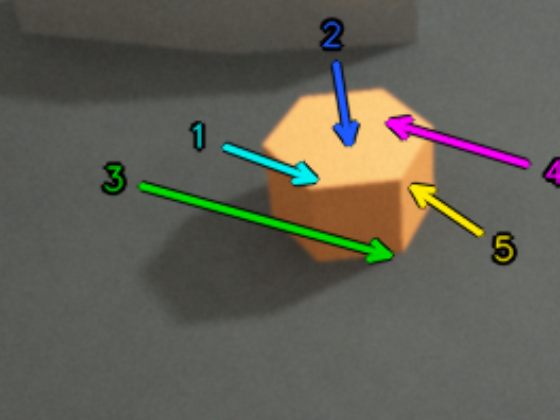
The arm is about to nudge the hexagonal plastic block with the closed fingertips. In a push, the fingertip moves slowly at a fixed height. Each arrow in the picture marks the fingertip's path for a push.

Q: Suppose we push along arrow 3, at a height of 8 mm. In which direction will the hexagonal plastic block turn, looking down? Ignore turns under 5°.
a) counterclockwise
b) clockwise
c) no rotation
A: a
